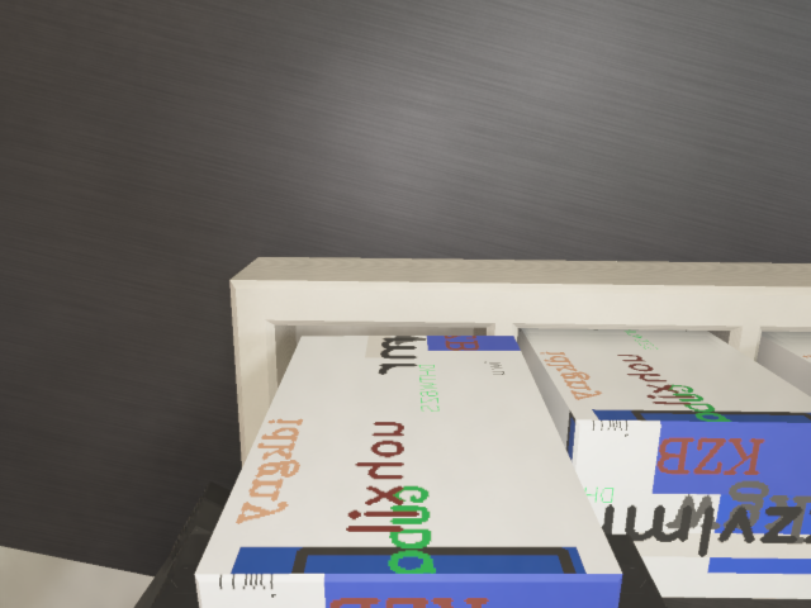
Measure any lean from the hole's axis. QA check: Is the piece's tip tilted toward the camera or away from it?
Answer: The tip is tilted 3° toward the camera.

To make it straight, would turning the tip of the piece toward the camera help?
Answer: No

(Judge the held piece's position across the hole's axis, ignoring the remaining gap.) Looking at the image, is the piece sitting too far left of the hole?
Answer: No

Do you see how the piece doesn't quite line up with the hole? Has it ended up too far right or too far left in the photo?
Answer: It's ended up too far right.

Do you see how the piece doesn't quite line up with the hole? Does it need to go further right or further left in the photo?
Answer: It needs to go further left.

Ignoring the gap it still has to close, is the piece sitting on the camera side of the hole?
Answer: Yes

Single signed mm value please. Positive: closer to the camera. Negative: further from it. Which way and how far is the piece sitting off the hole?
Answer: 4.7

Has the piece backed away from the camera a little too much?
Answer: No
